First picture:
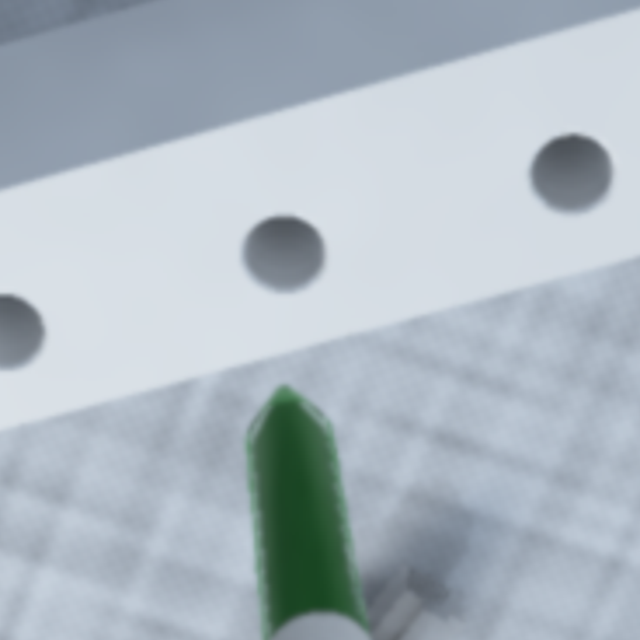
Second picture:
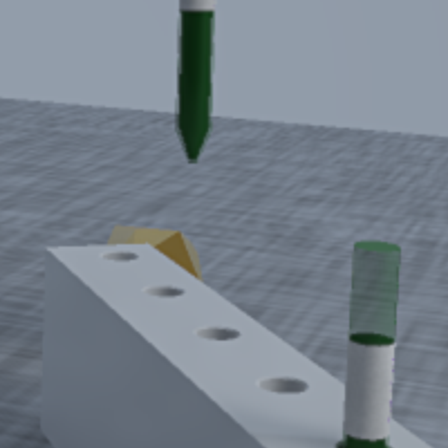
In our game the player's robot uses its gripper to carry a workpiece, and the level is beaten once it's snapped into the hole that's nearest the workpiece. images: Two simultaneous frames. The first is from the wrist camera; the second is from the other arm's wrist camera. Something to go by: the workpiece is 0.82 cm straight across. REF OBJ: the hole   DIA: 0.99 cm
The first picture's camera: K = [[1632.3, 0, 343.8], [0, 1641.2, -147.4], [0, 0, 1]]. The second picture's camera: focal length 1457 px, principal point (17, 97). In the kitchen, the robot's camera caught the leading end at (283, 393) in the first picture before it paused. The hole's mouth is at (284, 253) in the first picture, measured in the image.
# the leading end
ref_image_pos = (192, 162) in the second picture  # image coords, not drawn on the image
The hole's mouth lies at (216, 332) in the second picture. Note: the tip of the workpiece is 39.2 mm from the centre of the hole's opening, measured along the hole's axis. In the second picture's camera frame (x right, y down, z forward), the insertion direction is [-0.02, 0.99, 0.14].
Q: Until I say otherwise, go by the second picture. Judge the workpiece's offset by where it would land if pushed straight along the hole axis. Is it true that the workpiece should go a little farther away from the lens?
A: No

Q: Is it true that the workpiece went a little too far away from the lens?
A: Yes

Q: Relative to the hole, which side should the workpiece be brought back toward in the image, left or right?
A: Right

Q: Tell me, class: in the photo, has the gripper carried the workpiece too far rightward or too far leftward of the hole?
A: It has carried it too far leftward.

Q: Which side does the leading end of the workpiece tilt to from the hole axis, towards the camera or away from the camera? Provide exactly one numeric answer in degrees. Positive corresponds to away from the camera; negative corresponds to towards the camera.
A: -6

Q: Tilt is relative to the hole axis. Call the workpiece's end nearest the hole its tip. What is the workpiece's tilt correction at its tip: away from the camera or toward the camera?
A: The tip needs 6° away from the camera.
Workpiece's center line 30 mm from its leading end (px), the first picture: (312, 616)
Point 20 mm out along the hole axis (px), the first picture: (278, 347)
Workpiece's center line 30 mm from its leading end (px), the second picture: (196, 30)
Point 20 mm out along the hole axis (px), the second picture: (220, 247)
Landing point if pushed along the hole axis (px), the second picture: (185, 330)
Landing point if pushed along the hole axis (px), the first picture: (294, 200)
